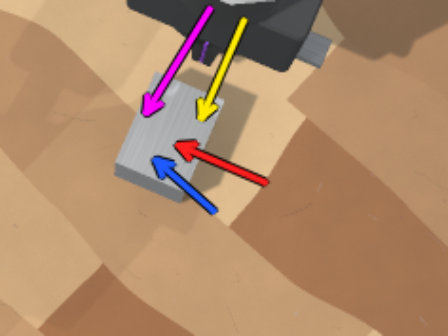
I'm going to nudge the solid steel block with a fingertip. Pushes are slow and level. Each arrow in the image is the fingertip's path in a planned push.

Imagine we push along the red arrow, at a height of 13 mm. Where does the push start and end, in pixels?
From (265, 182) to (178, 145)

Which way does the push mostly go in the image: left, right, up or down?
left

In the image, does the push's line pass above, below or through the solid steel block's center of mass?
Through it

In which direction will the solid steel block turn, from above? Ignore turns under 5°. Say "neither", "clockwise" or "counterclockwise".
neither
